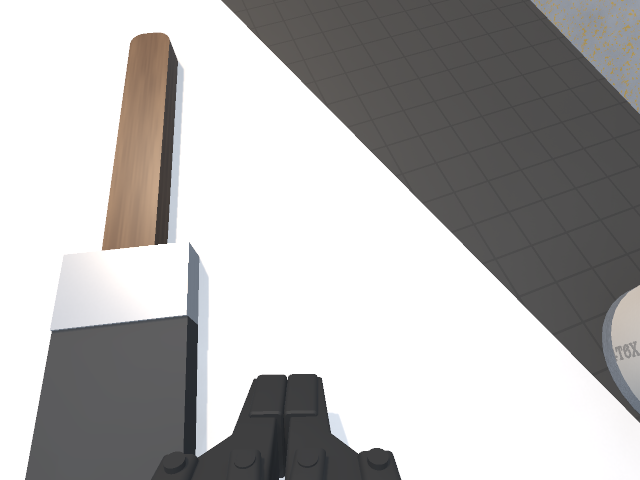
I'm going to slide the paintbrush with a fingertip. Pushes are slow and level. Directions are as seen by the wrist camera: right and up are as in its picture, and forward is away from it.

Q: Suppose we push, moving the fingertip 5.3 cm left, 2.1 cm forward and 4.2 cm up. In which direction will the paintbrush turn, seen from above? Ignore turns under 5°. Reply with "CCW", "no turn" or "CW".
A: CW

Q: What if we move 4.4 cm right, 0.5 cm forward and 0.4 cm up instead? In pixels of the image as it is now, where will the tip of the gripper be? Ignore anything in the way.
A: (431, 384)

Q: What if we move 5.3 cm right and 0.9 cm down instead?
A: (465, 435)

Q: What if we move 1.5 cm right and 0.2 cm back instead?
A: (337, 407)

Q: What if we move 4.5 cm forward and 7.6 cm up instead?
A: (297, 176)
